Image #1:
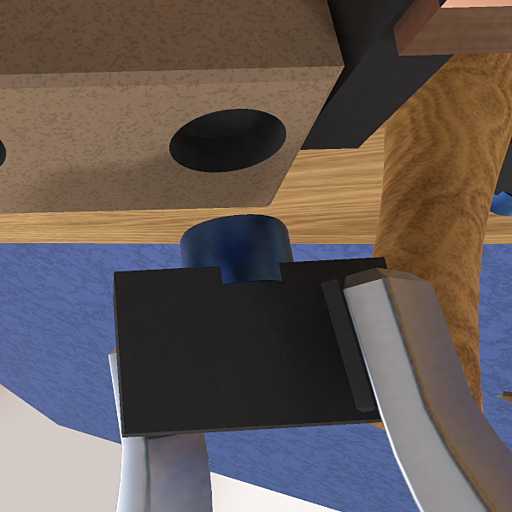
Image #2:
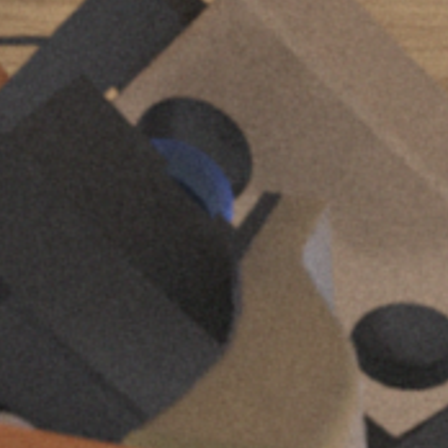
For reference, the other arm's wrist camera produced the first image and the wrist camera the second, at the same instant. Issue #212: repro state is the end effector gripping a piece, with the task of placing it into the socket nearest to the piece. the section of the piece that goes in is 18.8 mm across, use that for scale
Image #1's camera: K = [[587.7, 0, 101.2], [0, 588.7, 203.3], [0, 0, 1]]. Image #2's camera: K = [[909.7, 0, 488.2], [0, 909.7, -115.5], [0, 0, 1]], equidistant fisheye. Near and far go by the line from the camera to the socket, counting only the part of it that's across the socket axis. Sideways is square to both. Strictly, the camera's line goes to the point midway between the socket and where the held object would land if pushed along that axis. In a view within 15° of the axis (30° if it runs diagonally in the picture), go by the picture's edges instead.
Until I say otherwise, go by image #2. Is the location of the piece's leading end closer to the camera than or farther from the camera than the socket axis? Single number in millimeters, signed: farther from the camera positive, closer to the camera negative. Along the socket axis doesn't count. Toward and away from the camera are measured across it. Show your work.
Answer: Image #2: tip at (174, 194), socket at (191, 155)
Image #1: tip at (232, 233), socket at (226, 143)
Let g be the gap along the axis, d the offset away from image #2's camera, and s the offset to the right in image #2
s ≈ 1.2 mm
In image #2 it looks 6.5 mm out along the axis: 0.54 g + 0.84 d - 0.01 s = 6.5
In image #1 it looks 15.9 mm out along the axis: 0.85 g - 0.53 d - 0.02 s = 15.9
Solving: g = 16.8 mm, d = -3.1 mm
=> -3.1

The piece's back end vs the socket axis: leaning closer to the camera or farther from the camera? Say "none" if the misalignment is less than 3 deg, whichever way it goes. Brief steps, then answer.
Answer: If it were straight, the piece would be seen about 35° from end-on
It's seen about 31° from end-on
Its back end leans 35 - 31 = 4° closer to the camera, so its tip points farther from the camera
=> Closer

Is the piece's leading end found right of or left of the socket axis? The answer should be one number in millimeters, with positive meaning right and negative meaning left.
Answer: +1.2
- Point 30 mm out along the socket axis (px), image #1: (249, 298)
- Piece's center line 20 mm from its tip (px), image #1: (249, 347)
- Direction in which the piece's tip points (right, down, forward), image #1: [-0.05, -0.92, 0.40]
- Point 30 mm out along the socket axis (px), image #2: (129, 248)
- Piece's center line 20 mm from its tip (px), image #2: (131, 257)
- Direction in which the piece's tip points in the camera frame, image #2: [-0.03, -0.10, 0.99]
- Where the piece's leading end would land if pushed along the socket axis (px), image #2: (205, 146)
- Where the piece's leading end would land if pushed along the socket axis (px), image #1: (221, 152)

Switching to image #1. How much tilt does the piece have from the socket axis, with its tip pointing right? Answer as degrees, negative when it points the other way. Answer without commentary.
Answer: -1
